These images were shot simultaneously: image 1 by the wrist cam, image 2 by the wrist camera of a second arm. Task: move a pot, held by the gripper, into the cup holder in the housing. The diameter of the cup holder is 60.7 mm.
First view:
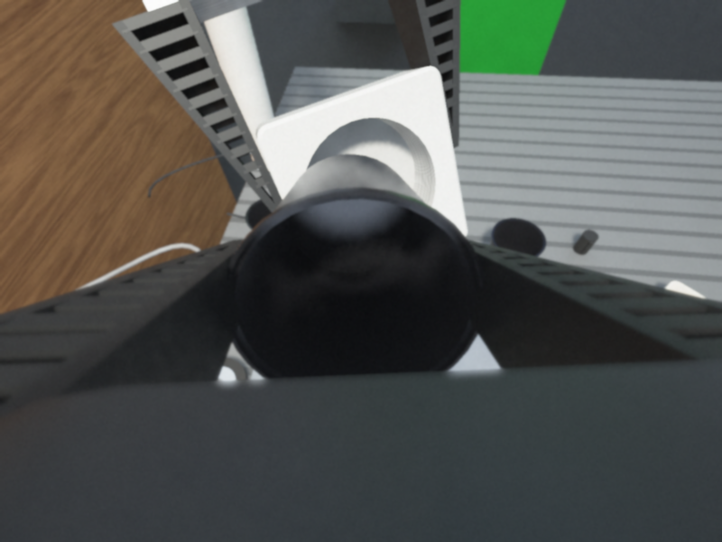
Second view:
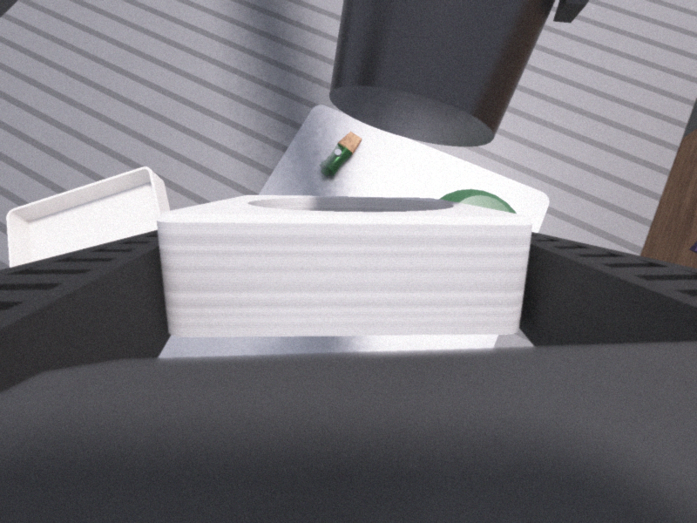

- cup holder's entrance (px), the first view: (372, 192)
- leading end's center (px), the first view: (350, 219)
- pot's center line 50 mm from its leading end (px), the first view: (355, 296)
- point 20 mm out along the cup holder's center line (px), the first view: (388, 203)
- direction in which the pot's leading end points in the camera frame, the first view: [-0.05, -0.52, 0.85]
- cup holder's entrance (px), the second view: (350, 202)
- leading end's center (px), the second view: (409, 120)
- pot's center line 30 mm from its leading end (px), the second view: (441, 10)
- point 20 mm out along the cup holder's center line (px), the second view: (351, 133)
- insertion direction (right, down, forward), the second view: [-0.01, 0.97, 0.23]
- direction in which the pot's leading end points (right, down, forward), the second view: [-0.27, 0.95, 0.16]
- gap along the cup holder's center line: 23.6 mm
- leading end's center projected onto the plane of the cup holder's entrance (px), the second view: (405, 203)
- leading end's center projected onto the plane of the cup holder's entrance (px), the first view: (336, 204)
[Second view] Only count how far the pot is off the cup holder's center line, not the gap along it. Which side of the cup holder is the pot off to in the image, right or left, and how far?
Right, 16.5 mm
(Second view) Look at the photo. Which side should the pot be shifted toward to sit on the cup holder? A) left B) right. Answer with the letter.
A
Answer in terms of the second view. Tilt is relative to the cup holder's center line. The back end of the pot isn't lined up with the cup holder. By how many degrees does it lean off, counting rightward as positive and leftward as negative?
+14°
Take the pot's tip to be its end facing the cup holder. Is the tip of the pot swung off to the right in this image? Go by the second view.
No.
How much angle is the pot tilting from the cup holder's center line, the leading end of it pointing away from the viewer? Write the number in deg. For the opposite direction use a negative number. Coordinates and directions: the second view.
-5
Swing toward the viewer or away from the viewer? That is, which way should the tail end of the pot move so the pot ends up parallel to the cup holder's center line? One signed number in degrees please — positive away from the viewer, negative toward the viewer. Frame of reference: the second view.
-5
